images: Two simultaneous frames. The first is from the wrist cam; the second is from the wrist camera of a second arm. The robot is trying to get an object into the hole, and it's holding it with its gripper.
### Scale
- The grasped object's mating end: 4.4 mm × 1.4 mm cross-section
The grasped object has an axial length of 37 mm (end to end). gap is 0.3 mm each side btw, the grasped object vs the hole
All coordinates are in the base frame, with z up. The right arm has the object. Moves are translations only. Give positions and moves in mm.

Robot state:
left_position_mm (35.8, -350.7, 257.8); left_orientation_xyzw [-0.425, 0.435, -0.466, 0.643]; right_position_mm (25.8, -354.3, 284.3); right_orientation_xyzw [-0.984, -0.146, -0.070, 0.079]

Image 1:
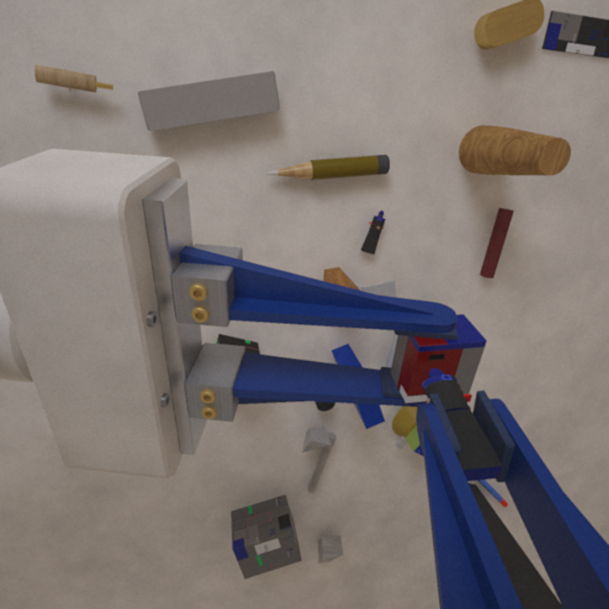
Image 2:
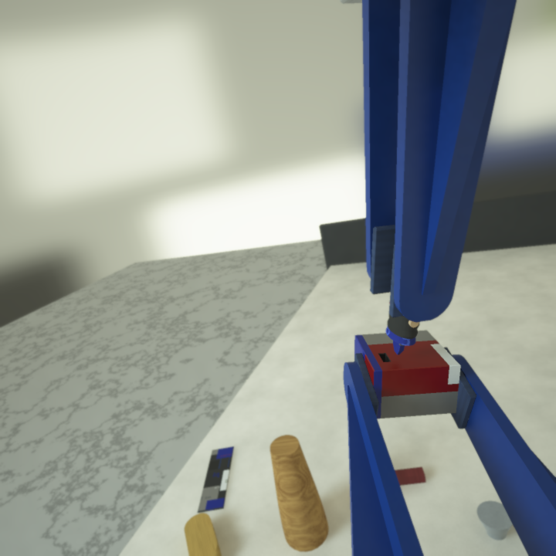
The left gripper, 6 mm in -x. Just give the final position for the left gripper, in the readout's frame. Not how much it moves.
(29.8, -350.7, 257.8)
